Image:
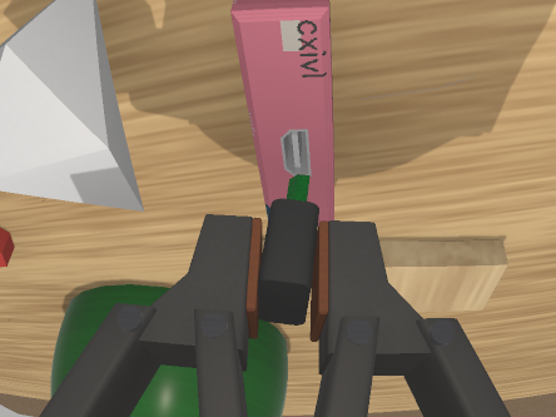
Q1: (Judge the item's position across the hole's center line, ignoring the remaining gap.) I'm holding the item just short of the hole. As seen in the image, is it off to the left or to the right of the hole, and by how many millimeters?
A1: To the right, 1.0 mm
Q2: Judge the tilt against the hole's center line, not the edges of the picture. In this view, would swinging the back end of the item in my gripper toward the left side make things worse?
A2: Yes
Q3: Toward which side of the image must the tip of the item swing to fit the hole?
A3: Left
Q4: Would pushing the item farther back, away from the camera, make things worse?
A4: Yes
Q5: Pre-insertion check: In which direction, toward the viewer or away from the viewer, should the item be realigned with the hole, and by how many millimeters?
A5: Toward the viewer, 5.2 mm
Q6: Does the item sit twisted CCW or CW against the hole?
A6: It sits twisted 7° CW.
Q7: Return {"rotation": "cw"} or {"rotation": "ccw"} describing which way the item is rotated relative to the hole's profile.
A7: {"rotation": "cw"}
